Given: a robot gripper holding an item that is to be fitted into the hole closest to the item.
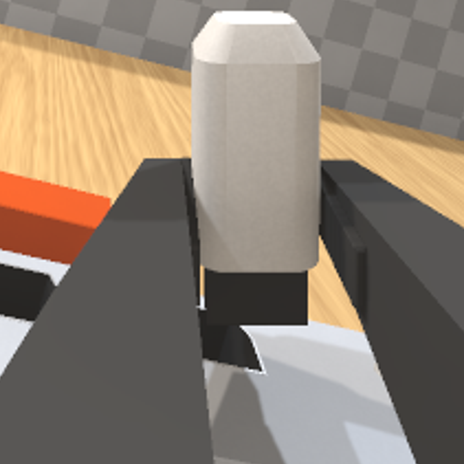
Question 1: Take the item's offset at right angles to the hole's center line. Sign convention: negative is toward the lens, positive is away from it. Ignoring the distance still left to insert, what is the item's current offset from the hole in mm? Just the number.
-3.3
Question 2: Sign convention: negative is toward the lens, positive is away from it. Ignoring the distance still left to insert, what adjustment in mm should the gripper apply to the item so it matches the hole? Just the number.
3.3
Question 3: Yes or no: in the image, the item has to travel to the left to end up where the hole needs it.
Yes
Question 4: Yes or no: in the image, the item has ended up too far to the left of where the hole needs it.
No
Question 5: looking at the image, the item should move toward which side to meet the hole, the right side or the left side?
the left side
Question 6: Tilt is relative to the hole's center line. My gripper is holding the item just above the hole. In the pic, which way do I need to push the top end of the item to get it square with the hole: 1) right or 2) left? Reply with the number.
1
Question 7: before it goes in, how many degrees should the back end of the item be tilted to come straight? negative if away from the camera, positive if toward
-6°
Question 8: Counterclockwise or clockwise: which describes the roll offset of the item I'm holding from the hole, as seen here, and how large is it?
Clockwise, 6°.
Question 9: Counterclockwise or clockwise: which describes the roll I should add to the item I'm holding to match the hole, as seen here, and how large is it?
Counterclockwise, 6°.
